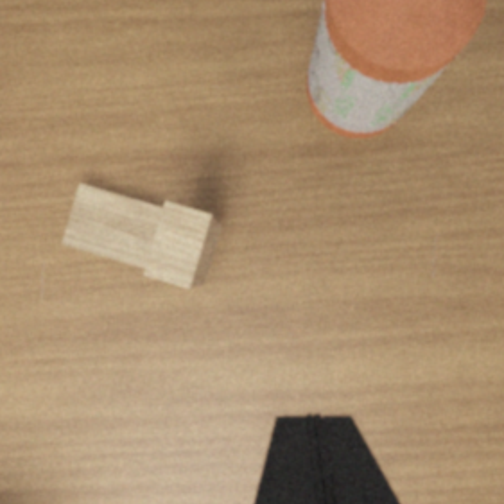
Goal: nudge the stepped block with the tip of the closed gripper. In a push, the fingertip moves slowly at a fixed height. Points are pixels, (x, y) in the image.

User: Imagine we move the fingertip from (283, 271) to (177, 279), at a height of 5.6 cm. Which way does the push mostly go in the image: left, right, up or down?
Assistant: left

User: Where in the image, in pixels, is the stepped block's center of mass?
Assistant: (167, 242)

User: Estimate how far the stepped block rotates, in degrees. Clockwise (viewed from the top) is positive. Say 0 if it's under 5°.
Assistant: 24
